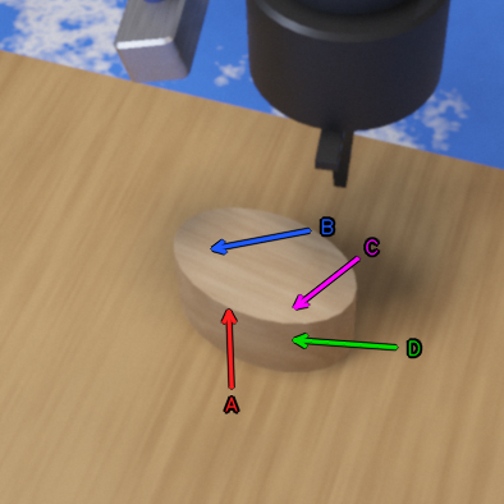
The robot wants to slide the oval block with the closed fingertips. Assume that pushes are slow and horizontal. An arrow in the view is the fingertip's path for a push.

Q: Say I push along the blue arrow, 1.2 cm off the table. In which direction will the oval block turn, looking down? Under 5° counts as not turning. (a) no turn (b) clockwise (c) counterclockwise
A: c

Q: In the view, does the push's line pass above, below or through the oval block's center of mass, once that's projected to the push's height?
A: Above it

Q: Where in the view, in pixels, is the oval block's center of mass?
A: [264, 289]

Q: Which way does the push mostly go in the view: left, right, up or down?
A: left

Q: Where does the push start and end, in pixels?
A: From [308, 230] to [213, 248]
